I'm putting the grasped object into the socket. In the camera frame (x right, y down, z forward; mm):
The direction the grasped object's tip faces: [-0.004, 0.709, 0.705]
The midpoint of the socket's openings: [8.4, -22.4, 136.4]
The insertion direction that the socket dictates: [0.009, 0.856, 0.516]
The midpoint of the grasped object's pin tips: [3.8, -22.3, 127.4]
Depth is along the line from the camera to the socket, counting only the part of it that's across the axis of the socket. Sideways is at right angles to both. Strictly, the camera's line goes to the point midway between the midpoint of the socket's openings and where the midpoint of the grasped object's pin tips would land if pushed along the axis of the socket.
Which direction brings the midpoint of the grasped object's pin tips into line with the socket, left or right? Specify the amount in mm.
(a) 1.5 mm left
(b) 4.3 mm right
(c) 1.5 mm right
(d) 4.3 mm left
b
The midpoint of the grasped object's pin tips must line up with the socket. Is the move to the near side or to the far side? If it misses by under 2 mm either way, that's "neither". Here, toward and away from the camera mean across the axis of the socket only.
far side
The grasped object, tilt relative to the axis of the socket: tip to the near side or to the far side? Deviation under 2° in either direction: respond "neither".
far side
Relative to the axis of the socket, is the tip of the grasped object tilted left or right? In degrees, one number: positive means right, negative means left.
-1
